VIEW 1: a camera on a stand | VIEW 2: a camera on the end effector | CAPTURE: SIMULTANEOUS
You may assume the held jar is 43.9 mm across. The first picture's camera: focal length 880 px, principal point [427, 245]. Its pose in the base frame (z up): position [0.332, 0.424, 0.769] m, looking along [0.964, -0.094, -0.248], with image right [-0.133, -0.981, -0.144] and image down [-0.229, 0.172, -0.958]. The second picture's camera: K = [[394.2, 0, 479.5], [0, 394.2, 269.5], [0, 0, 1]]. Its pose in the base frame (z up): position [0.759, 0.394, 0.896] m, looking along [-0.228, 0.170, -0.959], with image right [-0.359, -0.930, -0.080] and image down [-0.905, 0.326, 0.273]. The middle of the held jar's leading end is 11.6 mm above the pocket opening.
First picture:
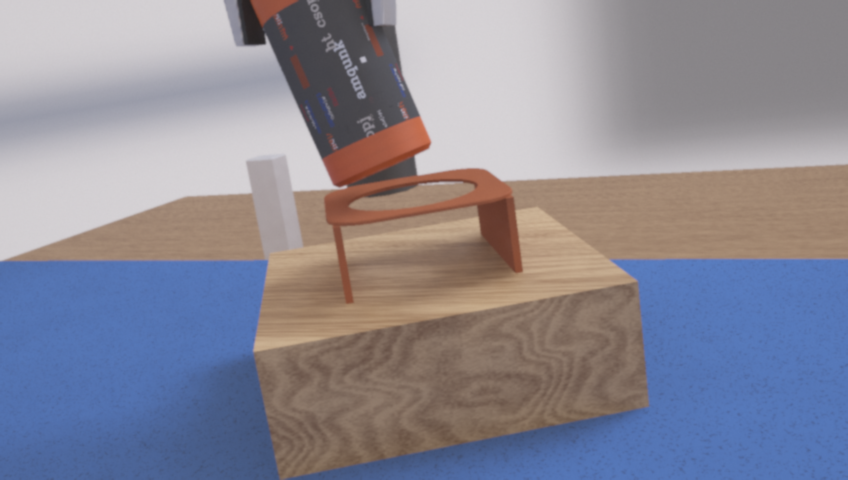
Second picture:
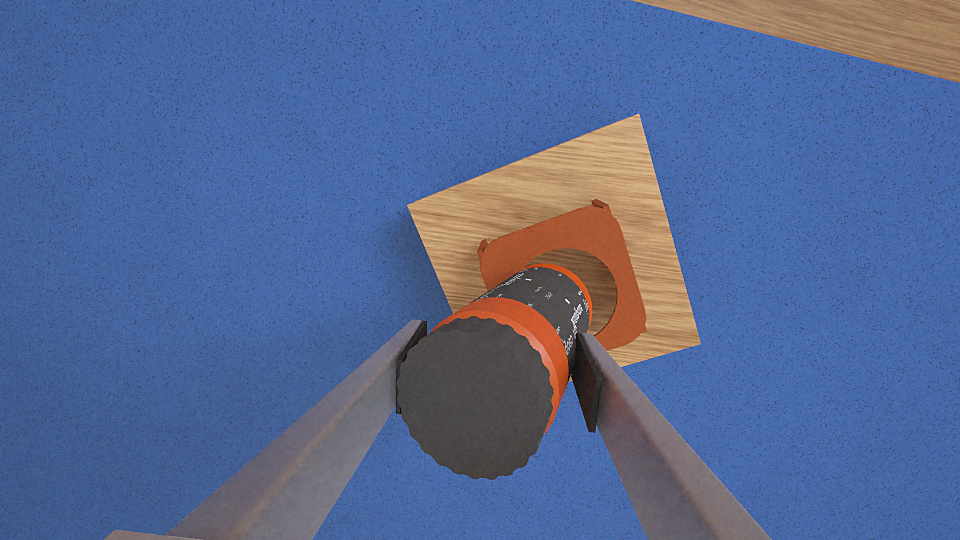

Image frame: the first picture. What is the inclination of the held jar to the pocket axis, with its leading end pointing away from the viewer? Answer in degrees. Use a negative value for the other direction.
-9.7
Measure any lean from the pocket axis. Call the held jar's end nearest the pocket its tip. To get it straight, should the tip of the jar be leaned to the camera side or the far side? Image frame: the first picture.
Lean it 9.7° to the far side.
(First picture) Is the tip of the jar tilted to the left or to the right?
The tip is tilted to the right.
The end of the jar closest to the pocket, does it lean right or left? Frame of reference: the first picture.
It leans right.
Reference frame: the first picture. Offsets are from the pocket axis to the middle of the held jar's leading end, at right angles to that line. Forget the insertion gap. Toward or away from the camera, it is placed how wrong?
Too far away from the camera
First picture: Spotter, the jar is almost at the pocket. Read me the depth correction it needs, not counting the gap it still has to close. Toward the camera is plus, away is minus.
+3 mm
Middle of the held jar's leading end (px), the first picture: [384, 168]
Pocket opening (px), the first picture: [412, 193]
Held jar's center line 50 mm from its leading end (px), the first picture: [334, 53]
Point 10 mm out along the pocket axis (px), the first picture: [408, 169]
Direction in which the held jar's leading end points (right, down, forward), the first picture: [0.40, 0.91, 0.08]
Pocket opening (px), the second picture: [564, 298]
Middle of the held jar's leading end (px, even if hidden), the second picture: [546, 306]
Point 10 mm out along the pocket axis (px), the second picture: [566, 305]
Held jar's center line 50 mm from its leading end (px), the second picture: [518, 341]
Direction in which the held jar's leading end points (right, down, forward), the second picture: [0.37, -0.18, 0.91]
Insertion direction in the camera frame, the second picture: [0.08, -0.27, 0.96]
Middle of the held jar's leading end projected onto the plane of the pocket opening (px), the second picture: [544, 298]
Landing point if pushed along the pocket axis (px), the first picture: [388, 196]
